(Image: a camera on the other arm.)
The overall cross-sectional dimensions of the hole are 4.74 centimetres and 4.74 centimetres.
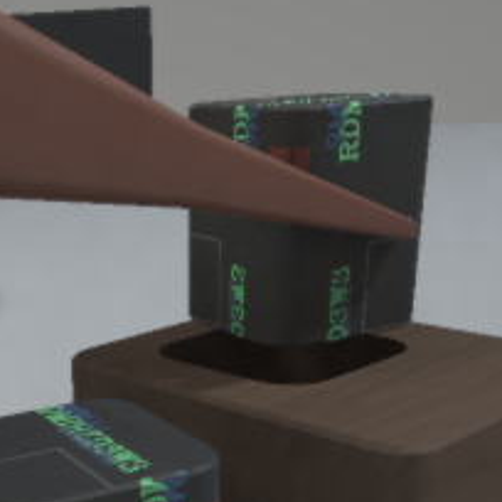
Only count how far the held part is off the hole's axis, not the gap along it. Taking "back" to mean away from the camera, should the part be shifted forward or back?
forward
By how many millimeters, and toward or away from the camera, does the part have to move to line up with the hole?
4 mm toward the camera.
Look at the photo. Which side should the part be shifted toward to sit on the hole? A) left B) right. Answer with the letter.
A
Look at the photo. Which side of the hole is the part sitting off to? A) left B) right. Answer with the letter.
B
